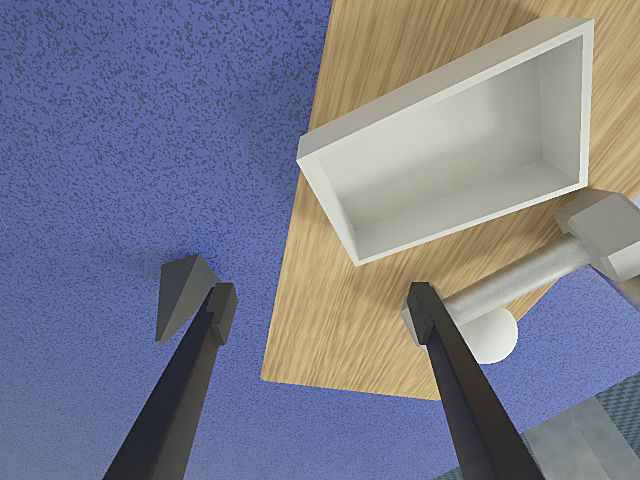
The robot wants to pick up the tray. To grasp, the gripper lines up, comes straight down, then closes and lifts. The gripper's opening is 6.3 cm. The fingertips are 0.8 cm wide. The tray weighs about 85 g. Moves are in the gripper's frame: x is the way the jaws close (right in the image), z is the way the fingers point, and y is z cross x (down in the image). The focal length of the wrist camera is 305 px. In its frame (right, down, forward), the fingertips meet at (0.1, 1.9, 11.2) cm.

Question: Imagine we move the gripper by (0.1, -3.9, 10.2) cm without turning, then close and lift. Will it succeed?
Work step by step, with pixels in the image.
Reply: Open fingertips: (267, 108) and (380, 107)
Their height above the table: 1.2 cm
Way in: a finger hits the tray at (401, 110).
Answer: No.
